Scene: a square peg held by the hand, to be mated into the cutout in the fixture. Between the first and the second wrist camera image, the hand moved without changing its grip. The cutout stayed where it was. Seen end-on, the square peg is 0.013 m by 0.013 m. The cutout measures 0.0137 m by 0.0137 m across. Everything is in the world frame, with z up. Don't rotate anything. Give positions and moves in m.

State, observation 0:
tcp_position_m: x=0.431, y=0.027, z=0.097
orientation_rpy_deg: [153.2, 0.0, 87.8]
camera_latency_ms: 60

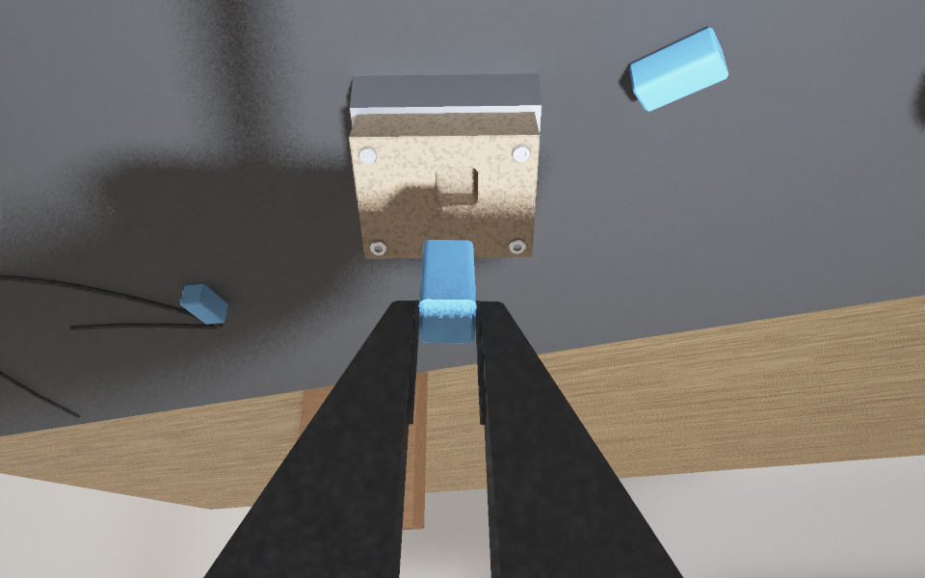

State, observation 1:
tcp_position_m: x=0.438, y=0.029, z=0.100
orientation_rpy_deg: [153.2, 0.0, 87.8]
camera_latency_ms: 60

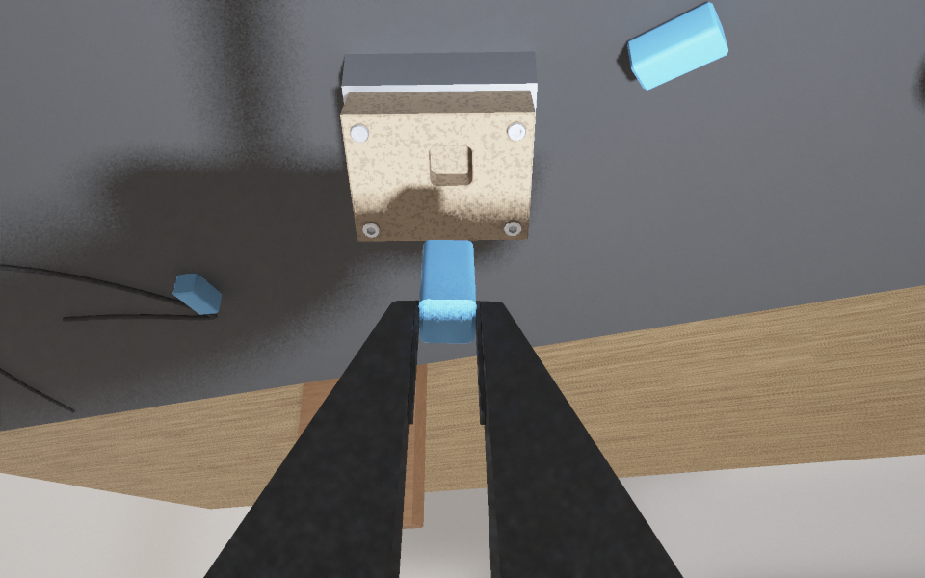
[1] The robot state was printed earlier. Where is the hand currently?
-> x=0.438, y=0.029, z=0.100
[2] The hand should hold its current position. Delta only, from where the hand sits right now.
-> x=0.000, y=0.000, z=0.000
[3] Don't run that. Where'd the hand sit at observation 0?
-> x=0.431, y=0.027, z=0.097
